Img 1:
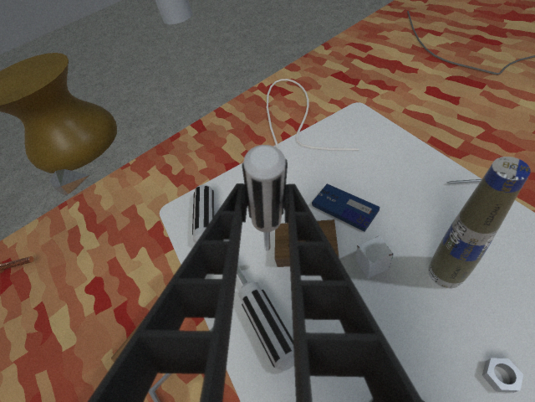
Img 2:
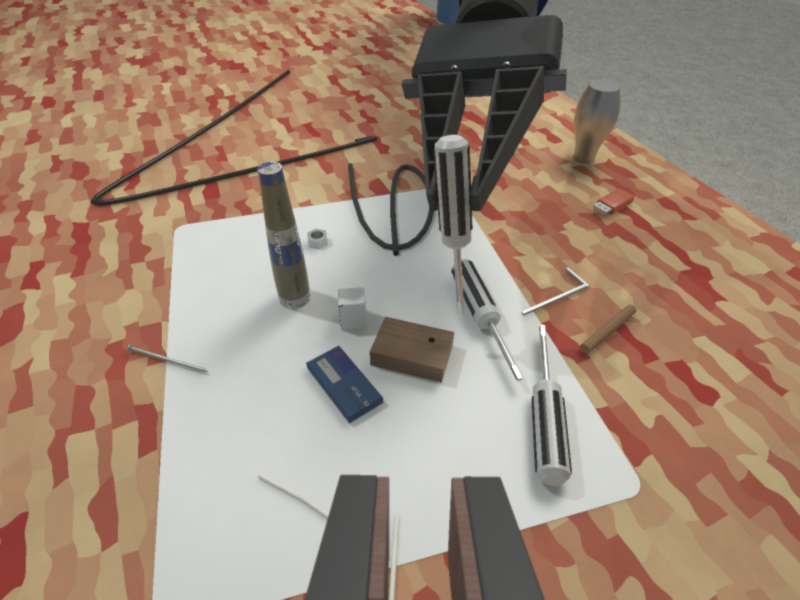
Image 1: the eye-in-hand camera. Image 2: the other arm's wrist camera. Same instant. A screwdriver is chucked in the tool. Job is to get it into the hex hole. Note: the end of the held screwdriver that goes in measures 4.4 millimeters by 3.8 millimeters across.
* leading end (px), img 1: (267, 248)
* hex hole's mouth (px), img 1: (290, 245)
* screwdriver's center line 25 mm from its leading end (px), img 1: (266, 235)
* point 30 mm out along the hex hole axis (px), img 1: (285, 224)
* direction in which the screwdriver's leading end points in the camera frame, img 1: [0.01, 0.47, 0.88]
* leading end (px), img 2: (460, 313)
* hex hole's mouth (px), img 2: (431, 340)
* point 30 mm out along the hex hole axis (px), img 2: (434, 308)
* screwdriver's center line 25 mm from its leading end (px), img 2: (458, 280)
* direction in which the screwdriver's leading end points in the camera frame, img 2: [0.11, 0.84, 0.53]
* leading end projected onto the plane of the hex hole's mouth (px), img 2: (458, 332)
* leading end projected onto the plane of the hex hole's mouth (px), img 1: (271, 259)
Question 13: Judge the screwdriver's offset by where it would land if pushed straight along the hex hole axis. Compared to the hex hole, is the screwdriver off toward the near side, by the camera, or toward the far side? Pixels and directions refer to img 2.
Toward the far side, 9.5 mm.
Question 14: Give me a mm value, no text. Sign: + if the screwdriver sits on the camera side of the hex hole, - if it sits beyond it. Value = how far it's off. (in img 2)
-9.5
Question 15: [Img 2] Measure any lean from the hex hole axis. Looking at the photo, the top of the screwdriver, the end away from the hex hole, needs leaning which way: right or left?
right
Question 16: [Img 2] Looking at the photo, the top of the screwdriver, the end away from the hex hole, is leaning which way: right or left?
left
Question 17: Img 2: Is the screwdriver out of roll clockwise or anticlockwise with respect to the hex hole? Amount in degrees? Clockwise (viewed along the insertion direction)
Can't tell exactly from this view: somewhere between 34° clockwise and 13° anticlockwise. A closer look or another angle would help.
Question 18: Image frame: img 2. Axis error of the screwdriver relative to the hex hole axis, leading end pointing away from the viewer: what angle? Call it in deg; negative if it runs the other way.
-12
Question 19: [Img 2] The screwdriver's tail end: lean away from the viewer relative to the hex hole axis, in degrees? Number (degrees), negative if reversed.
12
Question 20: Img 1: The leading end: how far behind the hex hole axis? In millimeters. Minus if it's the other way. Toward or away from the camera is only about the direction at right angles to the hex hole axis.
-7.6
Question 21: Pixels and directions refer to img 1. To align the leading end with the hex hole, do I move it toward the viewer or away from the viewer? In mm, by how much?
7.6 mm away
